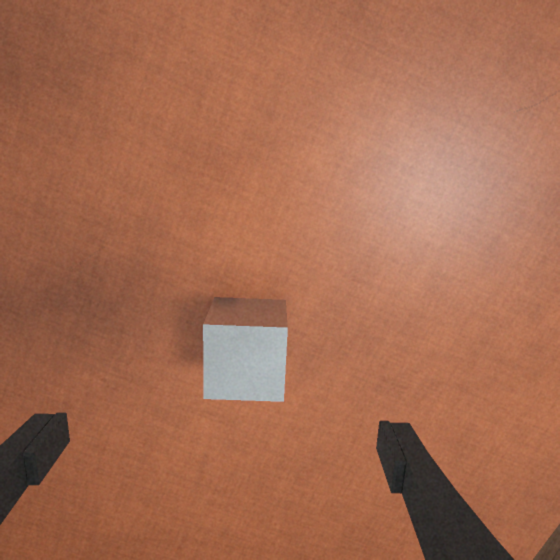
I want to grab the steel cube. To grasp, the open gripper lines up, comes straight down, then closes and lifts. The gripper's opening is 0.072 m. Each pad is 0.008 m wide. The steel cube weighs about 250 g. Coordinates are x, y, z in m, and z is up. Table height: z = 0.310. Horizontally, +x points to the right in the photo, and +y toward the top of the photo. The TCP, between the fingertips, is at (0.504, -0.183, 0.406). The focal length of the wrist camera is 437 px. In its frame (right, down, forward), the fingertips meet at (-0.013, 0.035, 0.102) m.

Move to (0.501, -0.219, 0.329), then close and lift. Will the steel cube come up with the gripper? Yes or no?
No
